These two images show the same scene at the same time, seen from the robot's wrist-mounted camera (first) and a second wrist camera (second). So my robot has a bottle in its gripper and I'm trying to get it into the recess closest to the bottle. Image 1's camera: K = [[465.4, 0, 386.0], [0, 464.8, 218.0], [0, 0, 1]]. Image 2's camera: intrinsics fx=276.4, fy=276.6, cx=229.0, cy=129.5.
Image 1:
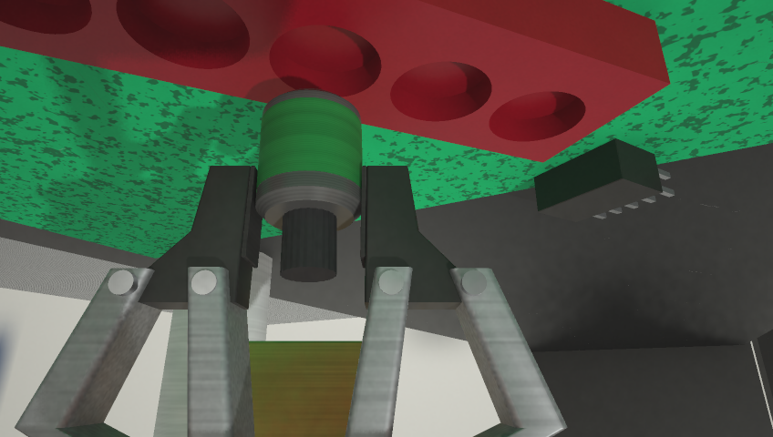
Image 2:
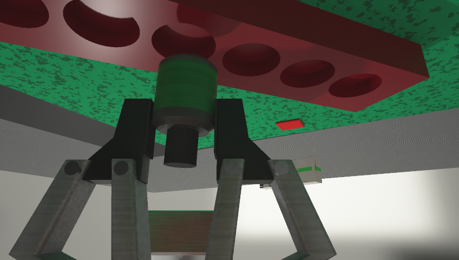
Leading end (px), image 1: (312, 113)
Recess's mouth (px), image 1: (326, 65)
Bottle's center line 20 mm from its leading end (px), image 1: (310, 192)
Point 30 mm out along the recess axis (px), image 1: (319, 184)
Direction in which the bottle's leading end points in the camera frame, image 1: [-0.04, -0.92, 0.39]
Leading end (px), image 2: (189, 65)
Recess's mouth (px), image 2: (184, 45)
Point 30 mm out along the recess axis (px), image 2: (179, 114)
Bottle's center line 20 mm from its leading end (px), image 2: (184, 115)
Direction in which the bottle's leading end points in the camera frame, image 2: [0.04, -0.96, 0.28]
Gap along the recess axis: 11.3 mm
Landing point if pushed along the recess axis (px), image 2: (190, 41)
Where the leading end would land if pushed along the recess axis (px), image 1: (315, 72)

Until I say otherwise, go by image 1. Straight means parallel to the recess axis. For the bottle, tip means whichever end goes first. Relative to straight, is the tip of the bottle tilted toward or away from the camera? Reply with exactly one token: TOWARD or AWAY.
AWAY

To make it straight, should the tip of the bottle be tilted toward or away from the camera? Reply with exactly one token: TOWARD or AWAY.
TOWARD

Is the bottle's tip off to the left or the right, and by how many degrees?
The left, 1.8°

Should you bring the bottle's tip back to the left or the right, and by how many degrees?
The right, 1.8°

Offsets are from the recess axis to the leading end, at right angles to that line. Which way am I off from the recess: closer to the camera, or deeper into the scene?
Deeper into the scene.

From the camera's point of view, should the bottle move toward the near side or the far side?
Toward the near side.

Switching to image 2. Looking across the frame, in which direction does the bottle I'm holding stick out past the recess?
To the right.

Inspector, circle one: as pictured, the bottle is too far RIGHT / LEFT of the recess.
Right

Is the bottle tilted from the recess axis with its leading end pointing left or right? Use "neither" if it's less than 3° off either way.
neither

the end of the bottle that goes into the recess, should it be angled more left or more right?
left
